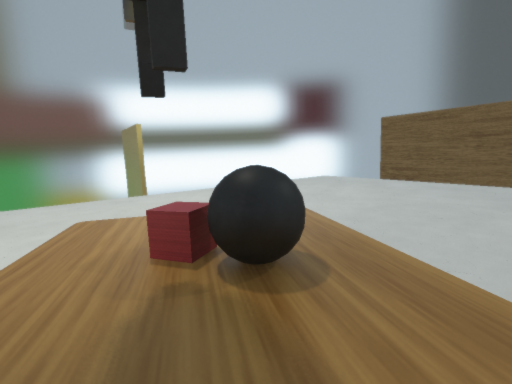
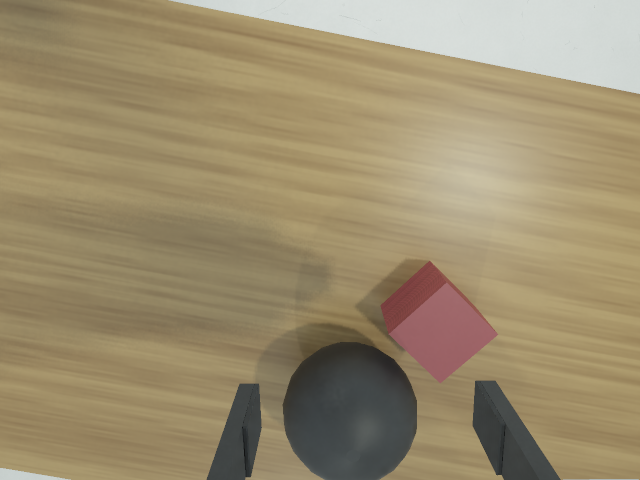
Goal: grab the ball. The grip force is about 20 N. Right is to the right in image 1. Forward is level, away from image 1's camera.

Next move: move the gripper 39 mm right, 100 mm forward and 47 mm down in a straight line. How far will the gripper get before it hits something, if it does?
All the way
